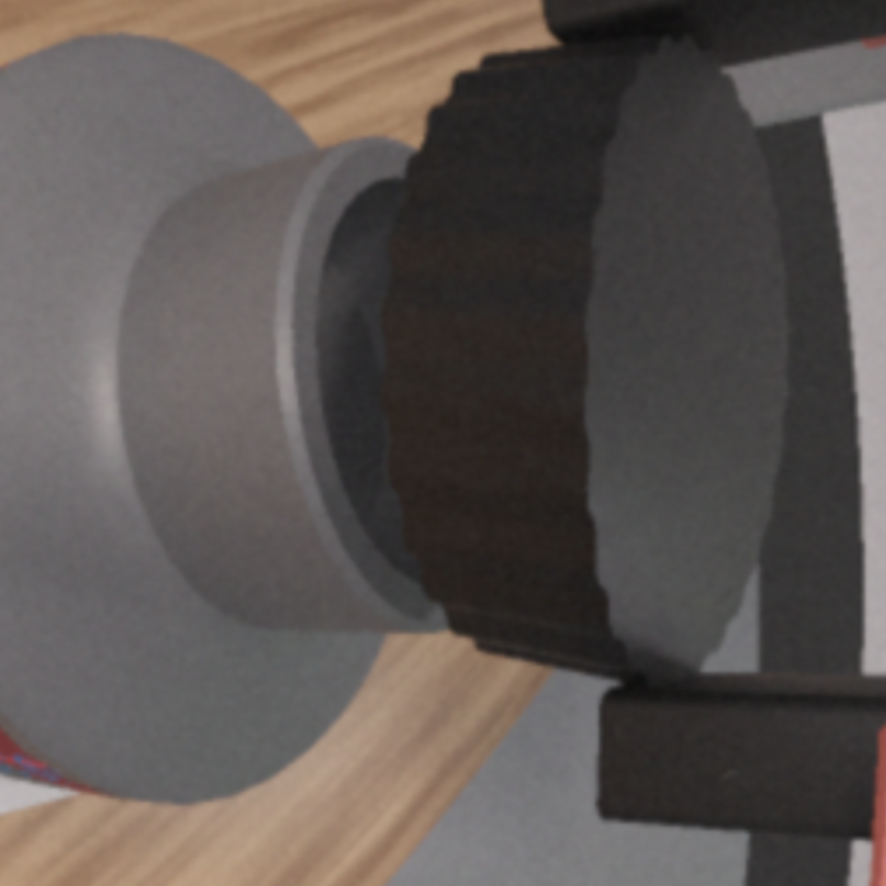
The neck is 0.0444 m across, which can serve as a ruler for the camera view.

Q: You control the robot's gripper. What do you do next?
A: Tilt the held cap's back end 9 degrees toward the top of the picture, pivoting on its leading end. Move the held cap 1.0 mm toward the bottom of the picture and 0.6 mm toward the viewer. Then slide it straight on.

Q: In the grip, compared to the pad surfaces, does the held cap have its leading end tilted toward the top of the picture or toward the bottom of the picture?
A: Up
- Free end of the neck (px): (434, 380)
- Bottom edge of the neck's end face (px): (461, 618)
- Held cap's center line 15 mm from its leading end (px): (702, 364)

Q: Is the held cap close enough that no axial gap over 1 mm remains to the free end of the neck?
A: No
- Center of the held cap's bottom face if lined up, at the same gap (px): (538, 367)
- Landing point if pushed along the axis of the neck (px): (436, 368)
